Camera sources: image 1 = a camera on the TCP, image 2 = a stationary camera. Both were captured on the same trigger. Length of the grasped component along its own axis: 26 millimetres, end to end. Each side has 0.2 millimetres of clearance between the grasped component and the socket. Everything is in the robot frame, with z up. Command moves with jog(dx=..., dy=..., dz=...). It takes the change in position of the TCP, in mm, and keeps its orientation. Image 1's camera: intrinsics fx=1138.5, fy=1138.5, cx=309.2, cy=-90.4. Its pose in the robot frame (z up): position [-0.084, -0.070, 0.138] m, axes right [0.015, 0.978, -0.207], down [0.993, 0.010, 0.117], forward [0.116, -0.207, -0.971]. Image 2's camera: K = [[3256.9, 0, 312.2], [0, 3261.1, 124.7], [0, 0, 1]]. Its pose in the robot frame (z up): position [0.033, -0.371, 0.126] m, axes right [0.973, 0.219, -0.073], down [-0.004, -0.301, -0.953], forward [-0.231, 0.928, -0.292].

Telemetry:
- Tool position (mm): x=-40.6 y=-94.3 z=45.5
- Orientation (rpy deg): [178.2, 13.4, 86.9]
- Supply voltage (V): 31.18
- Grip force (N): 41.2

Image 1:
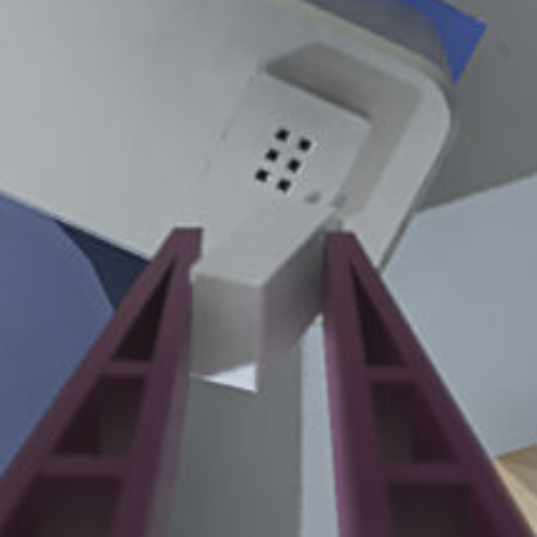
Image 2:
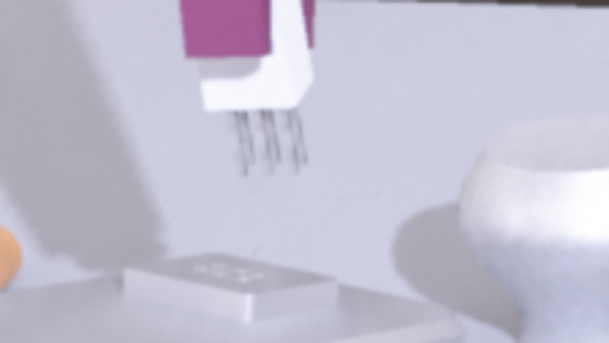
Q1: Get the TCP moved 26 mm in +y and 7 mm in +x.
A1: jog(dx=7.0, dy=26.0, dz=0.0)

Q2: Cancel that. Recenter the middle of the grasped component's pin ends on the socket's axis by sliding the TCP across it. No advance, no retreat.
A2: jog(dx=-2.2, dy=-4.6, dz=1.1)
